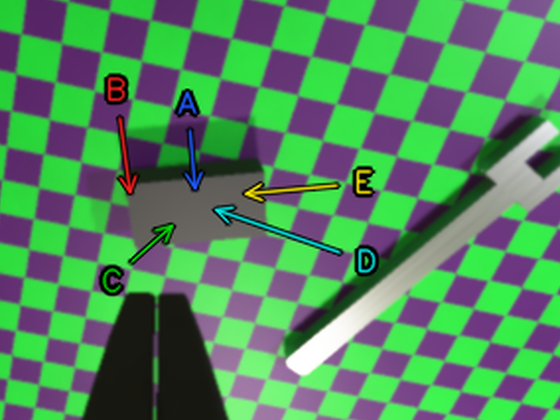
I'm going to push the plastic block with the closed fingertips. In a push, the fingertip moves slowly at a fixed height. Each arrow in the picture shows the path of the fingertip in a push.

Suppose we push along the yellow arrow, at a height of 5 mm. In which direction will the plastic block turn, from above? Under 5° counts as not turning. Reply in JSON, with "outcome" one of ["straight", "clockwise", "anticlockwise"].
{"outcome": "straight"}
